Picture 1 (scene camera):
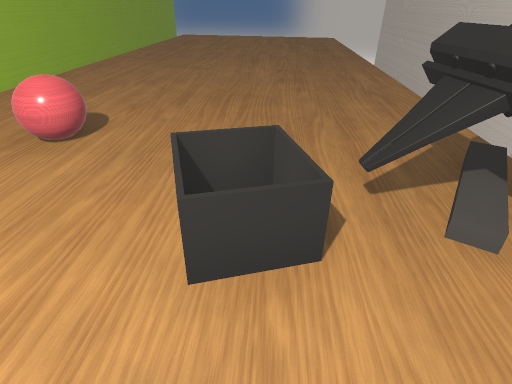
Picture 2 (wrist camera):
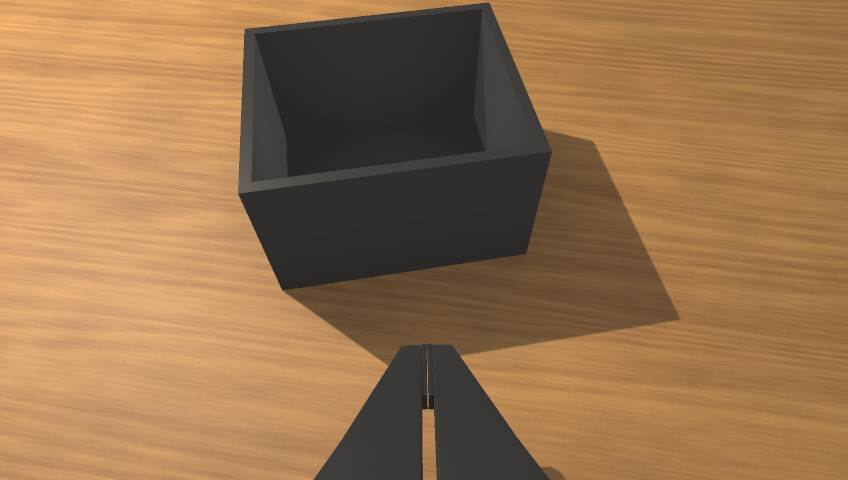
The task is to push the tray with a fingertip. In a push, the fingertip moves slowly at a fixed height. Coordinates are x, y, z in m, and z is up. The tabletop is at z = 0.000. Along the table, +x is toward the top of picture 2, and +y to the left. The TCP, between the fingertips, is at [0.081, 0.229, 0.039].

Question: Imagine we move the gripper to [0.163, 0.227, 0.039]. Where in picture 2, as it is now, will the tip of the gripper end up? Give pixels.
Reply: [432, 146]

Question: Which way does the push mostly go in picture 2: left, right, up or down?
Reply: up

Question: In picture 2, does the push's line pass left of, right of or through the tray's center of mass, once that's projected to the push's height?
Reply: Right of it

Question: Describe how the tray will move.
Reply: It slides, and turns counterclockwise by about 10° (seen from above).

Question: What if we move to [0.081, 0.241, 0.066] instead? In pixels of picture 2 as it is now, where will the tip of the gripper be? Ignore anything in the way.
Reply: [375, 307]

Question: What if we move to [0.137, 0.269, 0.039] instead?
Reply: [309, 200]

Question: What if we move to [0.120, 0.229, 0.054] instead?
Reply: [426, 213]
